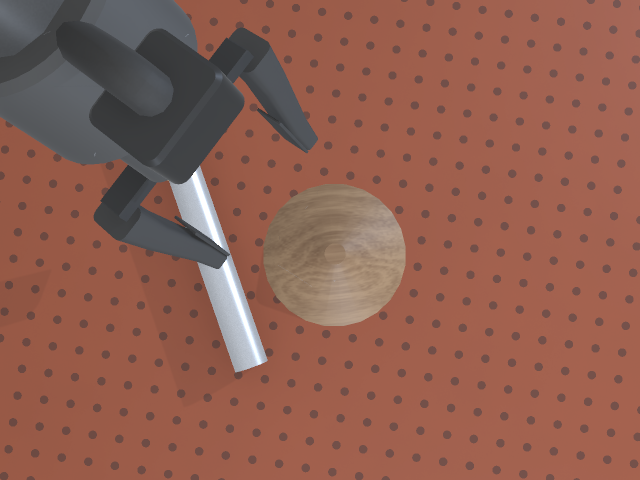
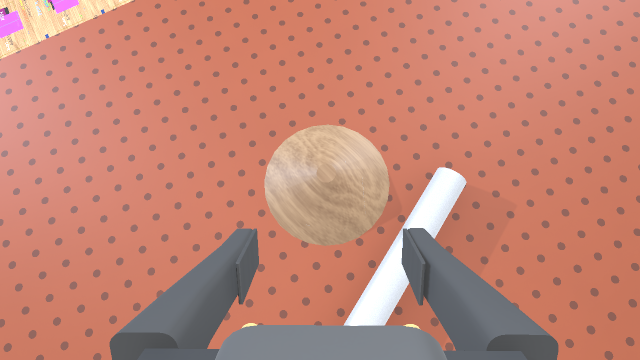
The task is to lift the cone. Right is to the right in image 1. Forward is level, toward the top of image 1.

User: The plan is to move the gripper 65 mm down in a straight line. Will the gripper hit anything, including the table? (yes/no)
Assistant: yes
